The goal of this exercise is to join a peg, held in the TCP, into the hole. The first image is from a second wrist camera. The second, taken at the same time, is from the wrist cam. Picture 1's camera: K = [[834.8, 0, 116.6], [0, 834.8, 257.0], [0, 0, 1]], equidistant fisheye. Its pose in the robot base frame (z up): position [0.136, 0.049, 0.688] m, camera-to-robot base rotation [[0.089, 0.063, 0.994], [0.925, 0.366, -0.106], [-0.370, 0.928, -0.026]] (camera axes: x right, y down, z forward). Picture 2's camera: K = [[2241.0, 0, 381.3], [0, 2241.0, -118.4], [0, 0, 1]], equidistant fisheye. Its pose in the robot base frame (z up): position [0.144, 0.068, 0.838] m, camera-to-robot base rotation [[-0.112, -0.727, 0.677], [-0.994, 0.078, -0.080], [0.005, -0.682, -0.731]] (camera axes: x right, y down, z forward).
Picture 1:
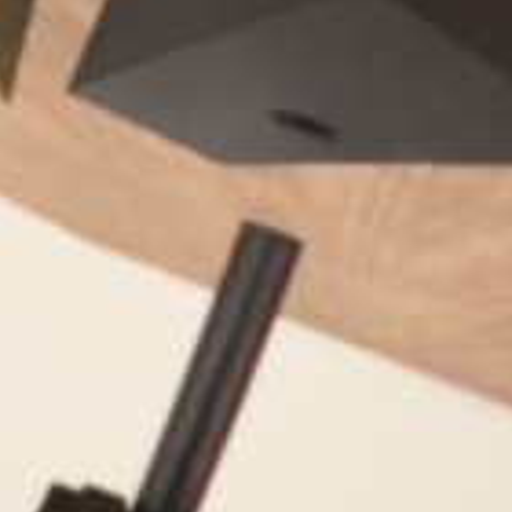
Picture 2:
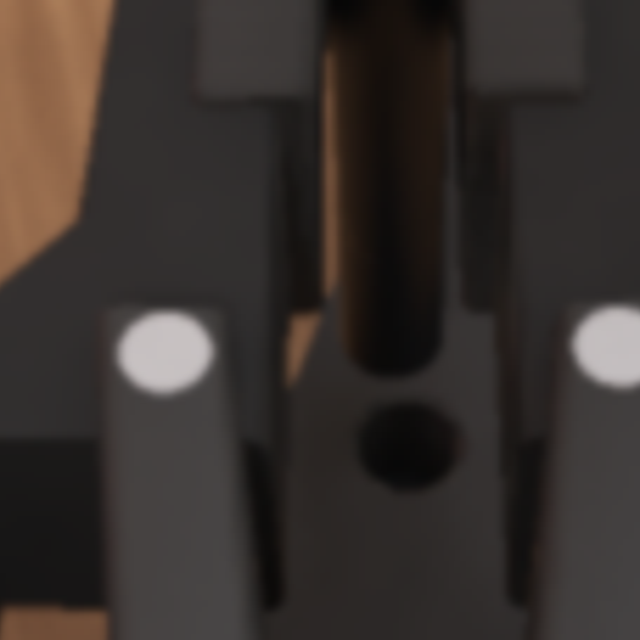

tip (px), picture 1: (273, 231)
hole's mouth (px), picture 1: (304, 127)
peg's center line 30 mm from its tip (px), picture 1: (190, 448)
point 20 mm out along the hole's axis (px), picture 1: (248, 273)
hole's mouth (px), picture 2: (408, 442)
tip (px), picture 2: (392, 335)
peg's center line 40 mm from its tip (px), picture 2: (388, 28)
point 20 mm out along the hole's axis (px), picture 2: (412, 325)
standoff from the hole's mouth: 13.6 mm
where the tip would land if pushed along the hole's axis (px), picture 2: (391, 414)
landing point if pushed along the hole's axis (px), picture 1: (309, 135)
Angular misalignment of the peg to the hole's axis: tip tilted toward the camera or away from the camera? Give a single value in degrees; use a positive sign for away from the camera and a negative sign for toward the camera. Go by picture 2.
-1
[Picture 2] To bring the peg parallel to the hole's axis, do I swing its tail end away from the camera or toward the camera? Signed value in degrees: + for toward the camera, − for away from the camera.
1
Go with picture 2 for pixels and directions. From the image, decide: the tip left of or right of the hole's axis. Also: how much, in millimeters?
left, 1.6 mm
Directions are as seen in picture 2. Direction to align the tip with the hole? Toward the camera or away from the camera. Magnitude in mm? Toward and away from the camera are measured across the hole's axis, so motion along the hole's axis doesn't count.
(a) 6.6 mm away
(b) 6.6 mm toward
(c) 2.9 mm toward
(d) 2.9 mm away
c
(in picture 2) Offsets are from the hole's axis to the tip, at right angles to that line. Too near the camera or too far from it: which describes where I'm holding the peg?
Too far from it.
